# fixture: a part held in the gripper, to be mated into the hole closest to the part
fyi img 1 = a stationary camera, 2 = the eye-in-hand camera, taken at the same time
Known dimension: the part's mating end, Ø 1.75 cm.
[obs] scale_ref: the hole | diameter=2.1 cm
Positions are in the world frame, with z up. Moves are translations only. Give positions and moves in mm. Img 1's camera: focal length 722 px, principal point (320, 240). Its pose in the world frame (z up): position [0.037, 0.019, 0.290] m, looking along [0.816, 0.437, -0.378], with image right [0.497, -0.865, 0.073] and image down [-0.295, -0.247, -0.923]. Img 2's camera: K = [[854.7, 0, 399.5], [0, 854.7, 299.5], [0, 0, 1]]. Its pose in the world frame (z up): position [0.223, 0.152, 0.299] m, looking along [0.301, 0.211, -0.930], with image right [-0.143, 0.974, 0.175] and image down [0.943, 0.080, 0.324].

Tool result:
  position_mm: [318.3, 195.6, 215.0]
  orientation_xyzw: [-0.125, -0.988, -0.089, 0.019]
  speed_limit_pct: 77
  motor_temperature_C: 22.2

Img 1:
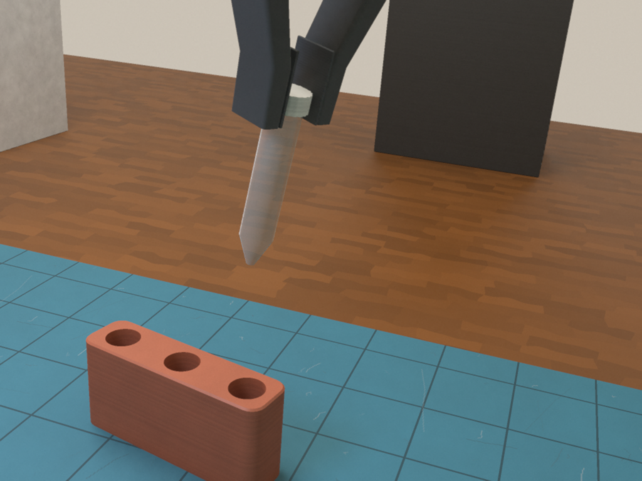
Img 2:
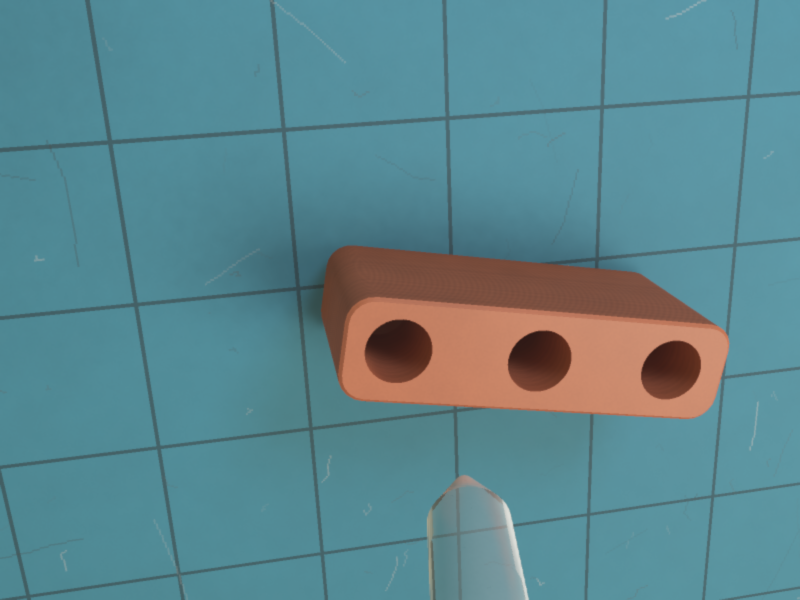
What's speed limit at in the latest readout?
77%

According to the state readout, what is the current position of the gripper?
[318.3, 195.6, 215.0]
